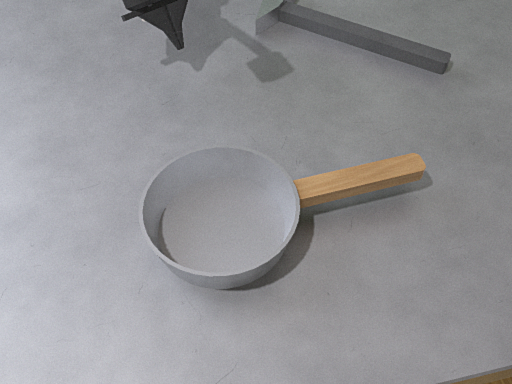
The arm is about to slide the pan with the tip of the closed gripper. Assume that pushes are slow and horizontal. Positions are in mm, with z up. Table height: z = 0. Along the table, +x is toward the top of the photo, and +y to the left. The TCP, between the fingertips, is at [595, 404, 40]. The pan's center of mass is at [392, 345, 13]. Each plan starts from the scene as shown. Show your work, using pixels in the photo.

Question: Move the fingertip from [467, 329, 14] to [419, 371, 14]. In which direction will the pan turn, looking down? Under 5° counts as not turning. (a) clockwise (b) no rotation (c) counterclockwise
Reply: Center of mass: [232, 218]
Path: [249, 154] to [204, 193]
Looking along the push, its line passes 37 mm right of the center of mass.
Pushing on the right turns it counterclockwise.
Answer: c

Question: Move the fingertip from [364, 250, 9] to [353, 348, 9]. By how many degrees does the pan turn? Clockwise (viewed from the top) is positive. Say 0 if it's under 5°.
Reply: Center of mass: [232, 218]
Path: [340, 246] to [227, 258]
Looking along the push, its line passes 39 mm left of the center of mass.
Pushing on the left turns it clockwise.
Answer: 37

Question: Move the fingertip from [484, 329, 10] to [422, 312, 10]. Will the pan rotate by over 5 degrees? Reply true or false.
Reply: Center of mass: [232, 218]
Path: [250, 144] to [268, 193]
Looking along the push, its line passes 40 mm left of the center of mass.
Pushing on the left turns it clockwise.
Answer: true

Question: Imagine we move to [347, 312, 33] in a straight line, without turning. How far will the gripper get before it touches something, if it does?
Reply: Path of the gripper's tip: [181, 49] to [269, 250]
Height above the table: 40 mm to 33 mm
After 143 mm, a finger hits the pan at [221, 145].
Answer: About 143 mm

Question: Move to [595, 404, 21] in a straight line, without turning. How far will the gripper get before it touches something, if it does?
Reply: Path of the gripper's tip: [181, 49] to [183, 62]
Height above the table: 40 mm to 21 mm
Nothing is in the way.
Answer: All the way

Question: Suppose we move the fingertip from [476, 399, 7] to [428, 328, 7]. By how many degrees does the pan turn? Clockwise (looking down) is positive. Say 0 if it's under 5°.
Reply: Center of mass: [232, 218]
Path: [179, 152] to [251, 190]
Looking along the push, its line passes 39 mm left of the center of mass.
Pushing on the left turns it clockwise.
Answer: 23
